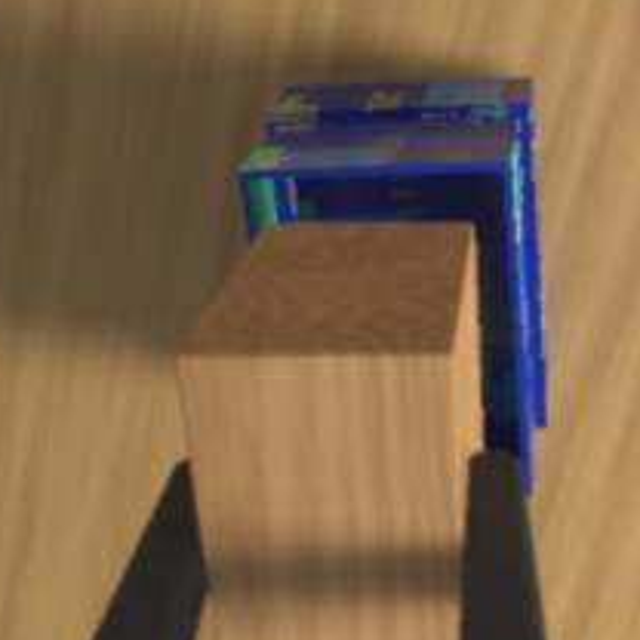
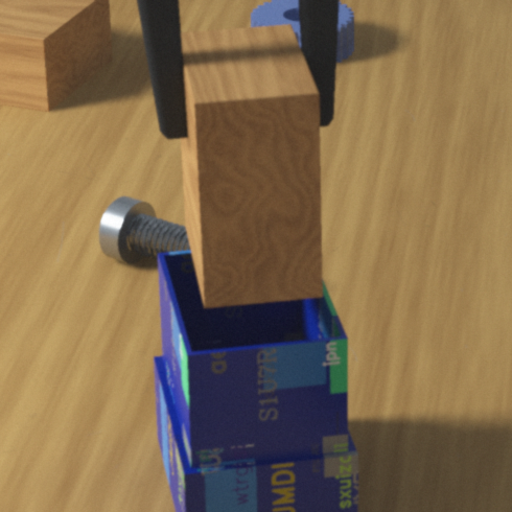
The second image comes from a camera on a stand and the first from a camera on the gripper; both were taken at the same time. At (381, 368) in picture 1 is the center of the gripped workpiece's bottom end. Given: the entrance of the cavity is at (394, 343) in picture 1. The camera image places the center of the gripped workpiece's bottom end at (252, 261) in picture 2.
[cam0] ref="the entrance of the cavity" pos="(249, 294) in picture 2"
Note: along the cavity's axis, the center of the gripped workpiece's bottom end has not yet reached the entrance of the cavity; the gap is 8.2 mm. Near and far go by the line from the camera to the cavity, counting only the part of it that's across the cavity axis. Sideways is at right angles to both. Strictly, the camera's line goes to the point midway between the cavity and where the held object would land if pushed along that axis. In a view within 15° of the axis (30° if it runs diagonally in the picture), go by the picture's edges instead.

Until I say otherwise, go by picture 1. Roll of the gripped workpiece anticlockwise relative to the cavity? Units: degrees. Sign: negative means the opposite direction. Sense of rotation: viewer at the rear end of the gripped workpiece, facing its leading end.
-2

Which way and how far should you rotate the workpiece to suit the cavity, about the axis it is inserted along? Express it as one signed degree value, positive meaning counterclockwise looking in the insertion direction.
+2°

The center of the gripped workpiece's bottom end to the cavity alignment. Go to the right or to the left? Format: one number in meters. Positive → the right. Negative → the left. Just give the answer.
+0.001

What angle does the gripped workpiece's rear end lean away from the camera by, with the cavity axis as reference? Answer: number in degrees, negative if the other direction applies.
-1

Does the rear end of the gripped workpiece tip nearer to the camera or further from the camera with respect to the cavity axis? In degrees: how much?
Nearer, 1 deg

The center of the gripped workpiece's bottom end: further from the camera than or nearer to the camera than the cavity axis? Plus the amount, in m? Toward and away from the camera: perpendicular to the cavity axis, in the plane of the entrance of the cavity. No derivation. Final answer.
Further, 0.001 m

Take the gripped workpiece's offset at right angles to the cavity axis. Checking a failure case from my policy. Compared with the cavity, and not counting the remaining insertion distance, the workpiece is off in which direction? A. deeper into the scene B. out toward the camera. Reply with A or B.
A
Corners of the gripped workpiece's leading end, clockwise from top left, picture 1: (266, 223), (473, 222), (484, 499), (296, 502)
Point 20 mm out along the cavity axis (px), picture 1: (377, 397)
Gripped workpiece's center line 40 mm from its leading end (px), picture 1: (343, 499)
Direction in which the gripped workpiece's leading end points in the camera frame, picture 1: [-0.04, -0.46, 0.89]
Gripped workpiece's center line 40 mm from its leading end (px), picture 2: (246, 100)
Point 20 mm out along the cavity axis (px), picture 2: (247, 216)
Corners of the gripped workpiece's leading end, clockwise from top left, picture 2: (185, 227), (295, 217), (322, 297), (204, 308)
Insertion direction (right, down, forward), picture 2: [0.02, 0.88, 0.48]
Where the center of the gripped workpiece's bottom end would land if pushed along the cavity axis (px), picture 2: (252, 292)
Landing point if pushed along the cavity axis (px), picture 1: (387, 347)
